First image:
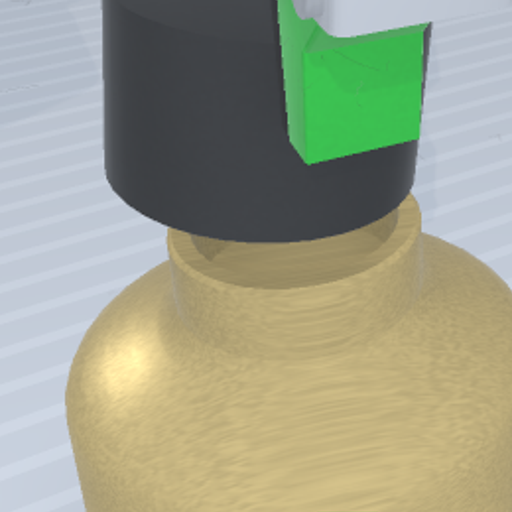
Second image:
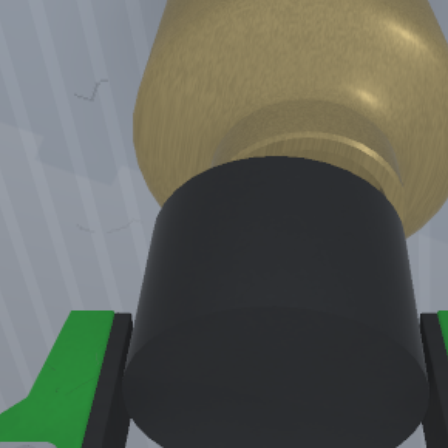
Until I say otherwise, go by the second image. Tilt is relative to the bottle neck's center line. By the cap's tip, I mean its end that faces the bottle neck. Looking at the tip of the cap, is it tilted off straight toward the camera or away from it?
Toward
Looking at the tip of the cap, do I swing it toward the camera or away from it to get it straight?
Away
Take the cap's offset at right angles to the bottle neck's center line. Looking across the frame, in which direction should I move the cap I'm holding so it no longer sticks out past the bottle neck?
To the right.
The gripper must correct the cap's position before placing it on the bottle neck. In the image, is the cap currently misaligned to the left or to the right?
To the left
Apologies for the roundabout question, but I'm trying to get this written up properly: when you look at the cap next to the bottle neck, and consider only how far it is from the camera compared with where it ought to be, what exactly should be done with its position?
Move it farther from the camera
